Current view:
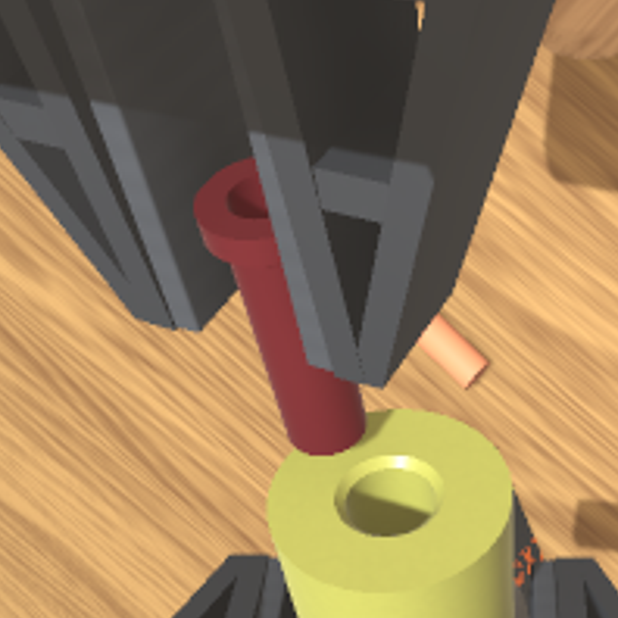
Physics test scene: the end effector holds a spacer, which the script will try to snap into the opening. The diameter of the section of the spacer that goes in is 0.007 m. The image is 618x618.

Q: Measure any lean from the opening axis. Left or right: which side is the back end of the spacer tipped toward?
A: Left
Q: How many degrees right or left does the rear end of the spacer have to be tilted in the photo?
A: 2° right.
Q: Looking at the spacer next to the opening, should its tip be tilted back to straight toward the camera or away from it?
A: Its tip should be tilted back toward the camera.
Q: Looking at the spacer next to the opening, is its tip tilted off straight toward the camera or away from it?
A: Its tip is tilted off away from the camera.
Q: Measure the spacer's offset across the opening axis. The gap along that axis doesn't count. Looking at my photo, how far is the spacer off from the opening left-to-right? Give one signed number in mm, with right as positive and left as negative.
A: -4.1 mm
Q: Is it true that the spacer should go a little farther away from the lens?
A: No
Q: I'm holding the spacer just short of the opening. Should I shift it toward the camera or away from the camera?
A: I should shift it toward the camera.
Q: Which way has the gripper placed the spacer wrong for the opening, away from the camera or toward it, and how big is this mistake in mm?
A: Away from the camera, 7.5 mm.
